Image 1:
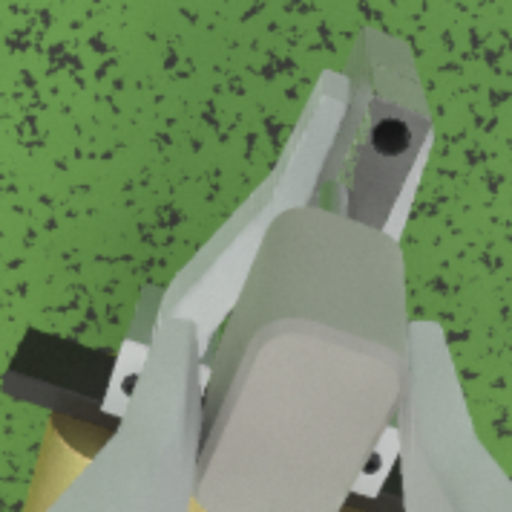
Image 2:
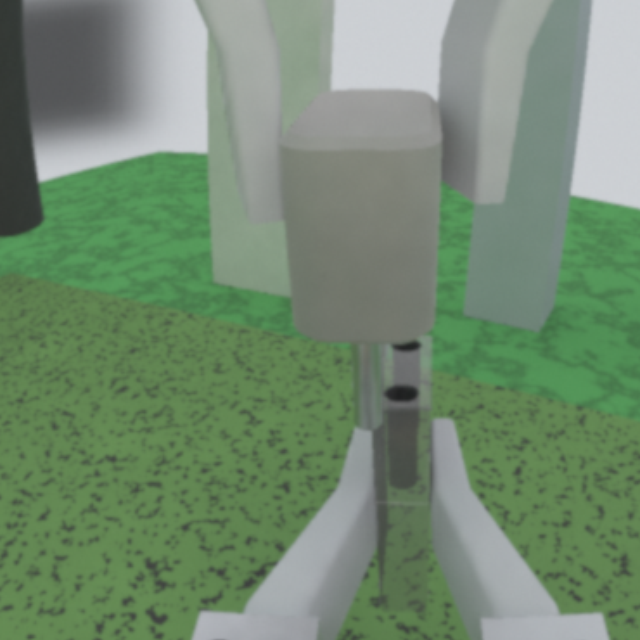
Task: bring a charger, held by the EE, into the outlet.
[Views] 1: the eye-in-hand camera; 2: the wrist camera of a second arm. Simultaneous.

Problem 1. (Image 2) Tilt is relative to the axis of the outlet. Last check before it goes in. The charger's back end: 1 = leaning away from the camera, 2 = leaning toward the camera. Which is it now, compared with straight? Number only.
2
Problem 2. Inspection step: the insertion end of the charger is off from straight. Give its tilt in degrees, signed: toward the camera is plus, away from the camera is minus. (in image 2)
-7°
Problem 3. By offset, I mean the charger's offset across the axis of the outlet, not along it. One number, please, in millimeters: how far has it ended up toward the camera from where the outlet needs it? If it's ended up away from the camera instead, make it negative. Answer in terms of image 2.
+10 mm
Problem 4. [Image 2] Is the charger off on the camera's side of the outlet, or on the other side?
the camera's side
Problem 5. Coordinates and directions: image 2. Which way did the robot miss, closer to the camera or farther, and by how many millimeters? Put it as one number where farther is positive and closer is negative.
-10 mm
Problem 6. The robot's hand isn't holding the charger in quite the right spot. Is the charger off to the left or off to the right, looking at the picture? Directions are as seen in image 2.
It's off to the left.
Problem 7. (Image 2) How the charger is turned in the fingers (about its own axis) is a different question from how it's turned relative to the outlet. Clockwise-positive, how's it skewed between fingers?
+21°
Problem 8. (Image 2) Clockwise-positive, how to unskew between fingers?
-21°
